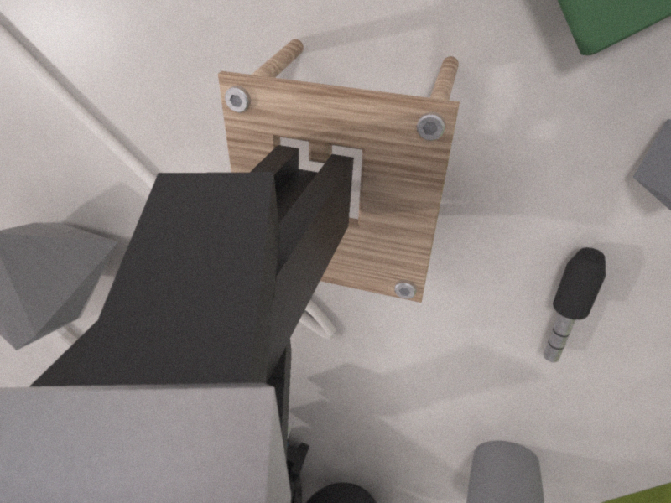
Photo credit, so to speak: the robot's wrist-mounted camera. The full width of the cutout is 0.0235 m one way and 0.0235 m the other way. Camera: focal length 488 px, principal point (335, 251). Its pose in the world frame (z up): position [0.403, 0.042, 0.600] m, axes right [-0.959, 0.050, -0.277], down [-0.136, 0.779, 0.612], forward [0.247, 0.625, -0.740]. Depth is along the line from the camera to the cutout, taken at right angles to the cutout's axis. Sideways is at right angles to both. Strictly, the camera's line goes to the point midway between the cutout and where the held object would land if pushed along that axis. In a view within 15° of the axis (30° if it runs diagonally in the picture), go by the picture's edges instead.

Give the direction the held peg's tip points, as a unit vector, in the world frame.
[0.00, 0.09, -1.00]

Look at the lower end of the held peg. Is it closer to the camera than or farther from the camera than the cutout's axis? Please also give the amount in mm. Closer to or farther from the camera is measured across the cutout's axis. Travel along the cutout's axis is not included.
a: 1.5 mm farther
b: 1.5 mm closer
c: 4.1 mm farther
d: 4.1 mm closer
b

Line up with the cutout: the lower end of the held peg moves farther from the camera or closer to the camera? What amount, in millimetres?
Farther, 1.5 mm

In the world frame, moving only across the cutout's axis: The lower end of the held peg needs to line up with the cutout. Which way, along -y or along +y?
+y

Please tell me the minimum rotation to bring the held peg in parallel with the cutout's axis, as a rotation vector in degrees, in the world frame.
[-5, 0, 0]

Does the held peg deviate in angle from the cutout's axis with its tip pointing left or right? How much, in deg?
Right, 2.6°

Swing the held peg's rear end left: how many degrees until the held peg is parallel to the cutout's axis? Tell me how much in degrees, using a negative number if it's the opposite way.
-2.6

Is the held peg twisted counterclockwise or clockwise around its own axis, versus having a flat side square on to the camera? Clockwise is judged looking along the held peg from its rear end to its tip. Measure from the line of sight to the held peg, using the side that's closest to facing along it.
Counterclockwise

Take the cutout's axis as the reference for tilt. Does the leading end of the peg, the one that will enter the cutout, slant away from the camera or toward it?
away

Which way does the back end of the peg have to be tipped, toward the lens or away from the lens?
Away from the lens
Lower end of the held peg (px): (314, 186)
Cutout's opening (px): (318, 183)
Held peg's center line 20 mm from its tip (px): (287, 222)
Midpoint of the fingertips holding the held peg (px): (237, 278)
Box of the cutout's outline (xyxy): [277, 139, 361, 223]
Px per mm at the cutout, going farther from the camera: 2.9
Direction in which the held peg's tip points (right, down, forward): [0.28, -0.54, 0.80]
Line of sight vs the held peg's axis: 32.1°
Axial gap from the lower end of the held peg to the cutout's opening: 4.4 mm
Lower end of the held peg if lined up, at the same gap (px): (313, 191)
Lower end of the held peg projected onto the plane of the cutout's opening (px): (319, 178)
